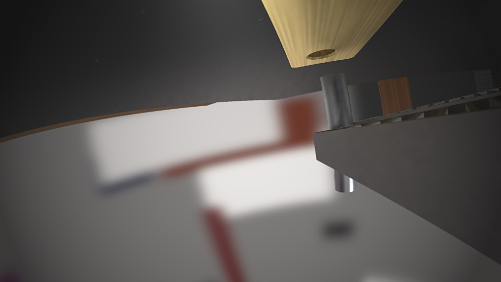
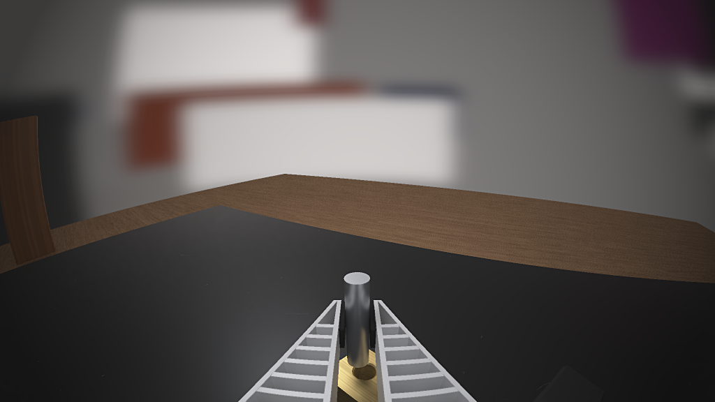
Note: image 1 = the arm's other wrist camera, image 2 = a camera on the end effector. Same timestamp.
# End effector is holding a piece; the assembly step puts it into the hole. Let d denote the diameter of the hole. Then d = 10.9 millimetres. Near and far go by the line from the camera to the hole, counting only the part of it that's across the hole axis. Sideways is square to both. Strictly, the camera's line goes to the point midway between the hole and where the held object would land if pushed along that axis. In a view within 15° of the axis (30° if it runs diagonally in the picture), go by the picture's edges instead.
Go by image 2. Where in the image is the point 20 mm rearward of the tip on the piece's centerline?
(357, 328)
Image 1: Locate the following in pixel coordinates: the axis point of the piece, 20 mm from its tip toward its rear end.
(341, 126)
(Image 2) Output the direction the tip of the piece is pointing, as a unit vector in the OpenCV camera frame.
[0.01, 0.98, 0.21]
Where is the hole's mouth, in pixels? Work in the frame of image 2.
(364, 371)
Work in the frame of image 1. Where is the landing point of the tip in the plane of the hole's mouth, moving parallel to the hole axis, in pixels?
(327, 55)
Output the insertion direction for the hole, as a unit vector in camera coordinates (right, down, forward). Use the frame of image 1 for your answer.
[-0.20, -0.97, -0.11]
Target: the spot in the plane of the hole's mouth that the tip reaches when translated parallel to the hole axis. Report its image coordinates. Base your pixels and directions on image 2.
(358, 370)
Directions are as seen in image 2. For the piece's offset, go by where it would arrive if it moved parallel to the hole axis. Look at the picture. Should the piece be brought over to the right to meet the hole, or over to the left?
right
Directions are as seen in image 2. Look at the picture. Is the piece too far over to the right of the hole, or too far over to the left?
left
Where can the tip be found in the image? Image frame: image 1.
(332, 75)
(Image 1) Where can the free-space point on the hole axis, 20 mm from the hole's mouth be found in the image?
(333, 106)
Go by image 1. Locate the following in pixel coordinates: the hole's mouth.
(322, 54)
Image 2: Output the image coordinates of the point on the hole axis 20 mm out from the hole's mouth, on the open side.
(365, 343)
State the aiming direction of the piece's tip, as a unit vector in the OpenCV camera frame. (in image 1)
[-0.19, -0.97, -0.14]
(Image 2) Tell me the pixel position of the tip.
(358, 360)
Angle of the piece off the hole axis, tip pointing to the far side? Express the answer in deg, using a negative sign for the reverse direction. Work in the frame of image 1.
-1
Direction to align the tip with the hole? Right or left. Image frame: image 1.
left
